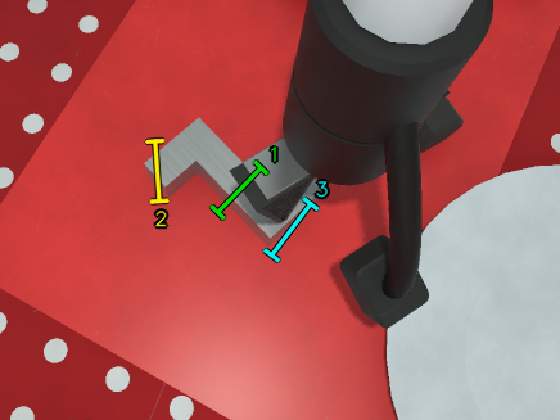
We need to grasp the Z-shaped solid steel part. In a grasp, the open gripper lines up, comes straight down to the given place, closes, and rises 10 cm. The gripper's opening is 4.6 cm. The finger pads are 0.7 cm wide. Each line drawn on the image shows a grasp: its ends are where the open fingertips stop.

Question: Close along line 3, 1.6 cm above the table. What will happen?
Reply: A finger hits the Z-shaped solid steel part on the way in.
